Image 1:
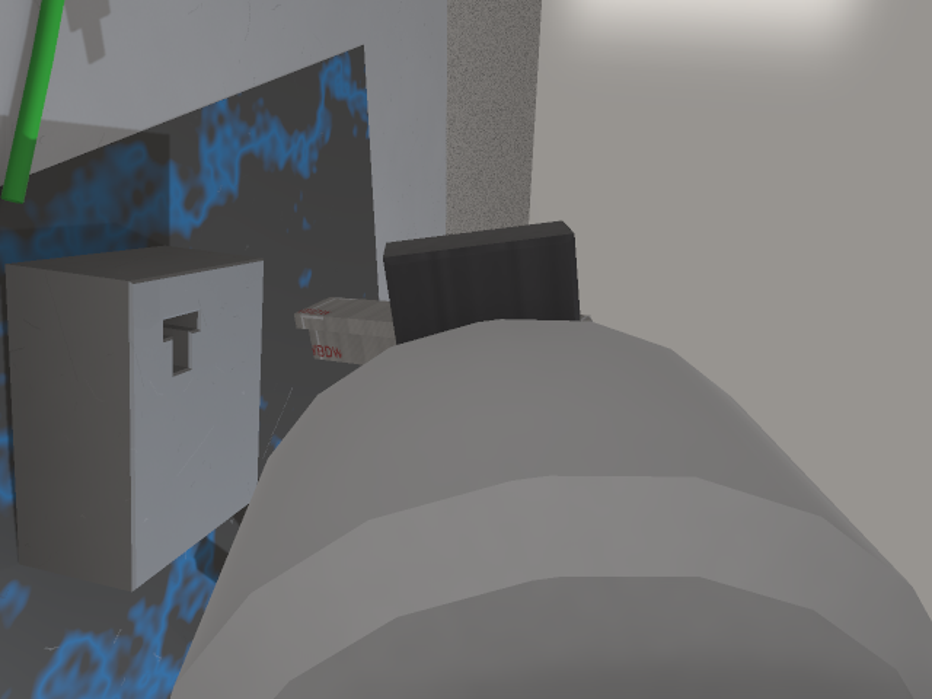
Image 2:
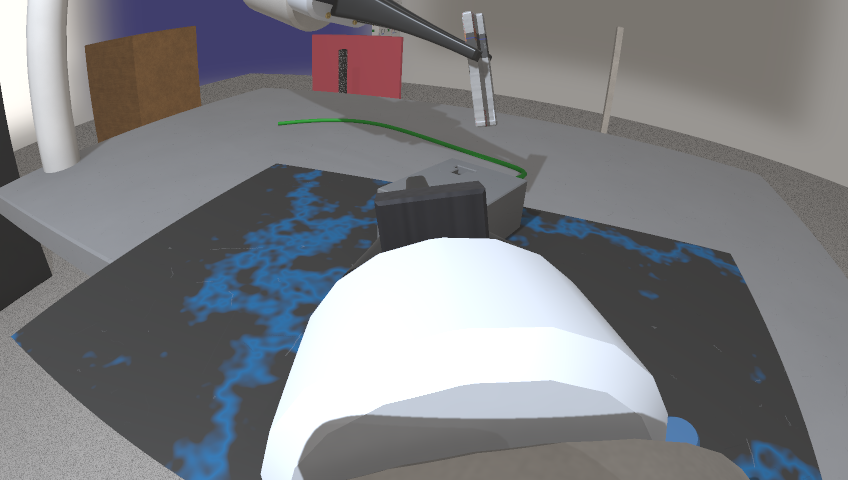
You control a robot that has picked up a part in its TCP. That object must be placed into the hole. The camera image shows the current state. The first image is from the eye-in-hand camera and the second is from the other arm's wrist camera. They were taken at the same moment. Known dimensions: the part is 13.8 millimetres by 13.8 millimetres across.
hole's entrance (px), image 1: (182, 343)
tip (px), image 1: (314, 329)
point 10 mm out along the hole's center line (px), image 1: (216, 348)
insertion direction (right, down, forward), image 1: [-0.97, -0.14, 0.22]
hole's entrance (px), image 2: (460, 170)
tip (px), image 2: (484, 126)
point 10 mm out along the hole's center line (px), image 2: (462, 156)
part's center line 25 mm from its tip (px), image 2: (480, 88)
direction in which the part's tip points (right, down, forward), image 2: [0.12, 0.96, 0.25]
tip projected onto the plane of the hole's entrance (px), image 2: (479, 172)
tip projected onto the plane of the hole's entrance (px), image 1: (207, 314)
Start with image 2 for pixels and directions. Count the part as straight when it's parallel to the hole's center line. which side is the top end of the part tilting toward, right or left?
left
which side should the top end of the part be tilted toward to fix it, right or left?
right
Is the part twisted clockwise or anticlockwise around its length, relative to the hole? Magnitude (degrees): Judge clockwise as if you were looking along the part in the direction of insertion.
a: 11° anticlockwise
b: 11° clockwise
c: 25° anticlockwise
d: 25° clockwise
a
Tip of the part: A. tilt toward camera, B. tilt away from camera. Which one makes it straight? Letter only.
B
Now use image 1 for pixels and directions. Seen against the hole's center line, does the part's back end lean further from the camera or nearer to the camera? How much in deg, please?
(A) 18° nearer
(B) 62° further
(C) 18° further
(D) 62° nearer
A
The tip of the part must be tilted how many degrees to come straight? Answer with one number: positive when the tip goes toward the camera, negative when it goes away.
+18°
